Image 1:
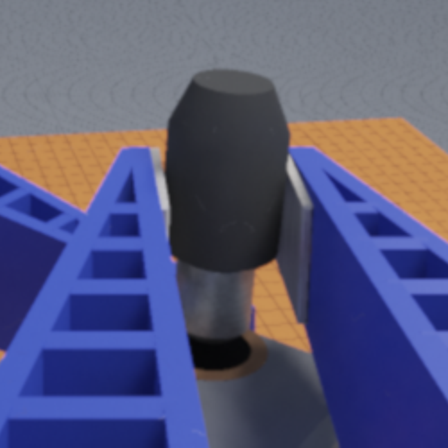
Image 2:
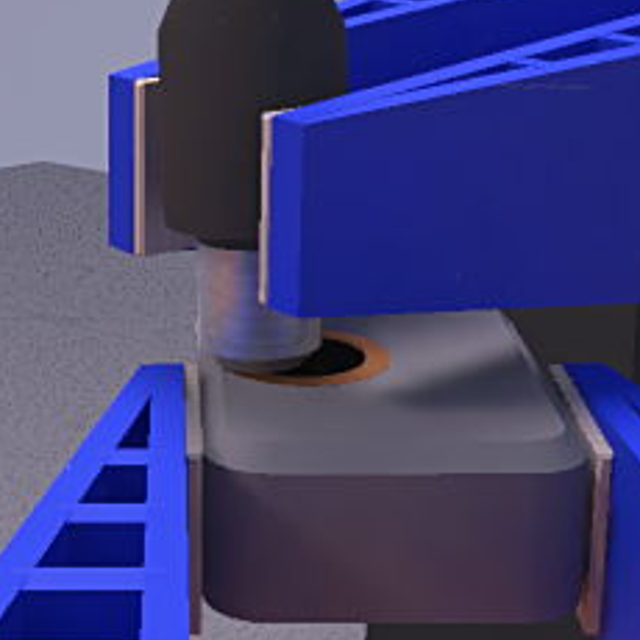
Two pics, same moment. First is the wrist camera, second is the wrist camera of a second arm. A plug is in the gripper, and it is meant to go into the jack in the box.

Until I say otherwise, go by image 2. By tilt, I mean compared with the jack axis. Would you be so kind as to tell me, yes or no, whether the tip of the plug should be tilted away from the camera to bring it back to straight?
Yes
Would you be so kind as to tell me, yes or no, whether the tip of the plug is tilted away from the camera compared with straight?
No
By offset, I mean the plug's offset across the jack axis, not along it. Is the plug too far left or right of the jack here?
left
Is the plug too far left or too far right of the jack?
left
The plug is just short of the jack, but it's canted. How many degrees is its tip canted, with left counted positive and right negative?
-2°
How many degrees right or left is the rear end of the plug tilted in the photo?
2° left.
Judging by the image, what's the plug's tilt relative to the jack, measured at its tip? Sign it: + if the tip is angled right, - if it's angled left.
2°
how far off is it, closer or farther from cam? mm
closer, 2.5 mm
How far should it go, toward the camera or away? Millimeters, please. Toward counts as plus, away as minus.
-2.5 mm
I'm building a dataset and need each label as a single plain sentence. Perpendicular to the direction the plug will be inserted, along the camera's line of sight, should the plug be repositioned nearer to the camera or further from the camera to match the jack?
It should be repositioned further from the camera.
